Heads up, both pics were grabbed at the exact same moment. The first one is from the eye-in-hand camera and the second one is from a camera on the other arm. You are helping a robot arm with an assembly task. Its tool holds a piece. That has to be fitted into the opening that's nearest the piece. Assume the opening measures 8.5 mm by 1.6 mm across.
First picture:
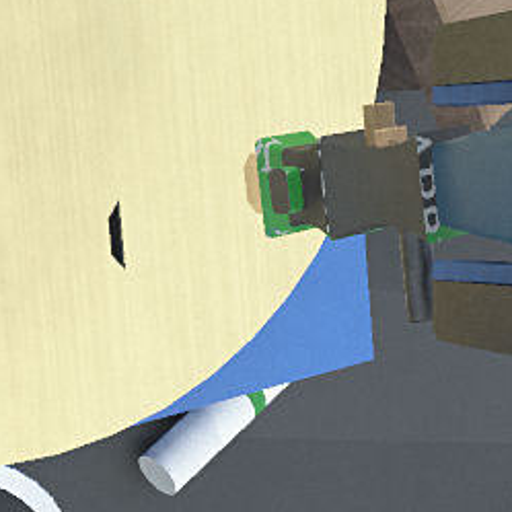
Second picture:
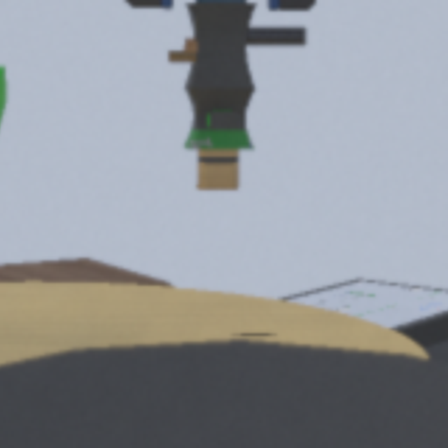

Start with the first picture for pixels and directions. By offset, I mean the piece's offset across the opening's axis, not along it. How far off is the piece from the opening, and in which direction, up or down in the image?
7 mm up
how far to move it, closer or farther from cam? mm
closer, 2 mm
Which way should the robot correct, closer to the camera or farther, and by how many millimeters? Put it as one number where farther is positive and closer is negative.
-2 mm
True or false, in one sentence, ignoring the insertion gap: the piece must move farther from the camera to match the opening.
False, it must not move farther from the camera.
